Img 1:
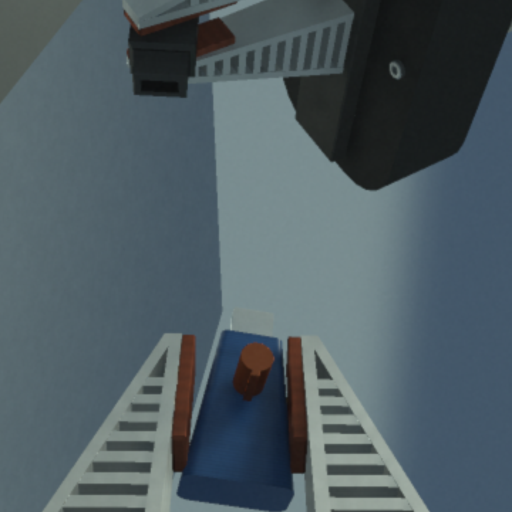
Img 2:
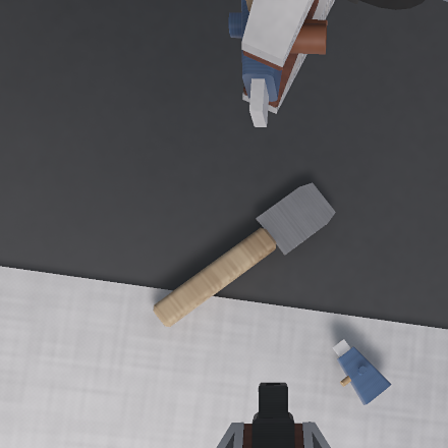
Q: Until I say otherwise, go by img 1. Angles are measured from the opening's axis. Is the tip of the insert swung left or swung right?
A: It's swung right.
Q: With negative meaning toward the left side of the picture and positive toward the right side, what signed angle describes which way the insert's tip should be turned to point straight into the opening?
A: -4.6°
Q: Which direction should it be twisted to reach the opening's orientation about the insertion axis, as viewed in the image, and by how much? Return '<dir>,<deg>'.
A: counterclockwise,6.0
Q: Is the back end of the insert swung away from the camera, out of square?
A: No
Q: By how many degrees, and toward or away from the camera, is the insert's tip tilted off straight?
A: 4.1 degrees, away from the camera.
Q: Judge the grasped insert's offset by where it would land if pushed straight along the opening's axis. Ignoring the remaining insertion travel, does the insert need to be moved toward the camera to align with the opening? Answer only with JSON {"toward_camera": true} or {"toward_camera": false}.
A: {"toward_camera": true}
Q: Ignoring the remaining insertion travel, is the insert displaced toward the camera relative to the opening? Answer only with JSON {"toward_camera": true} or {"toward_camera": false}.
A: {"toward_camera": false}
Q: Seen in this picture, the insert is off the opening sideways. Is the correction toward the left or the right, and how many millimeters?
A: Toward the left, 21 mm
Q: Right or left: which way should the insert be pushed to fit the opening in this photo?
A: It should be pushed to the left.
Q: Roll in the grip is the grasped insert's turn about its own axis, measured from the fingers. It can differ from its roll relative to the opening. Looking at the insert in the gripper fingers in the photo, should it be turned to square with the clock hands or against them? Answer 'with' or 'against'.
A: against
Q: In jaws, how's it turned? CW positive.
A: +8.6°
